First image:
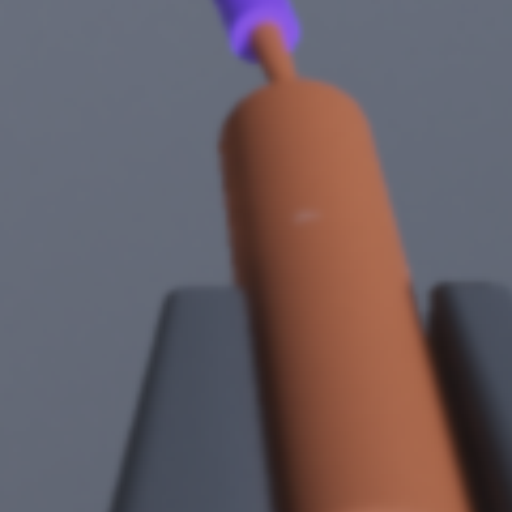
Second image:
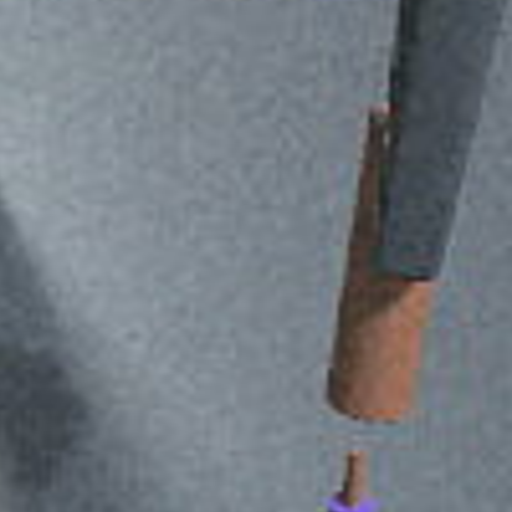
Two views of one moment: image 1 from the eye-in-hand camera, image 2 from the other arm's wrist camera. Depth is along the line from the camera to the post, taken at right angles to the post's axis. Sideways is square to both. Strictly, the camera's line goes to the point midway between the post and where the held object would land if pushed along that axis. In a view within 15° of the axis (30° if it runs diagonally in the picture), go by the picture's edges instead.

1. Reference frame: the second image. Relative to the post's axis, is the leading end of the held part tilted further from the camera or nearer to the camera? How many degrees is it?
Nearer, 8°
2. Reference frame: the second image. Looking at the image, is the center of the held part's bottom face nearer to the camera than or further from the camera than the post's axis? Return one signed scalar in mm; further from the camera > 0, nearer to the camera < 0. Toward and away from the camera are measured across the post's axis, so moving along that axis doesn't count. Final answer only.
1
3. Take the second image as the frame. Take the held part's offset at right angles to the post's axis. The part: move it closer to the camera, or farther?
Closer
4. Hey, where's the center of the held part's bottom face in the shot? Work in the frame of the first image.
[294, 143]
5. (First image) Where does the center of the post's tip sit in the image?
[289, 95]
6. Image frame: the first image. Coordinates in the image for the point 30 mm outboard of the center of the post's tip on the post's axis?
[403, 374]
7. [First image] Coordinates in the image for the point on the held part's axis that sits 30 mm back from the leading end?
[350, 438]
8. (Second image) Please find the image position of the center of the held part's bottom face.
[367, 403]
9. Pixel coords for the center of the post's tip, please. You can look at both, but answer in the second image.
[356, 452]
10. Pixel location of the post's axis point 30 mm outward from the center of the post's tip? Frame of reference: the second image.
[375, 261]
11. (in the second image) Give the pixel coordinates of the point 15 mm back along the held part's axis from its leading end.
[384, 302]
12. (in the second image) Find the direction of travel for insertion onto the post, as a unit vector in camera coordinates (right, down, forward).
[-0.07, 0.76, 0.64]
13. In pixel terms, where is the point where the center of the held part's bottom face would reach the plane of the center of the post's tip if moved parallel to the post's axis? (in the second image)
[363, 447]
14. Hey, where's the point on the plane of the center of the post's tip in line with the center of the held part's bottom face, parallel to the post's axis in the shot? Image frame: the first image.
[272, 88]
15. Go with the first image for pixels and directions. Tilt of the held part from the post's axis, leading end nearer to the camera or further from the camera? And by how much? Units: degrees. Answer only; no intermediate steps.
Further, 6°
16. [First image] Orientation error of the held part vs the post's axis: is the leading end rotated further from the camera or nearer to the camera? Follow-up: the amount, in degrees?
Further, 6°
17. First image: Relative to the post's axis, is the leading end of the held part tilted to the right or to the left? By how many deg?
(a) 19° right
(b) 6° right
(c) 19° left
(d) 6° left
b
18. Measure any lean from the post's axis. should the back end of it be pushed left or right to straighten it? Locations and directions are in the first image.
right
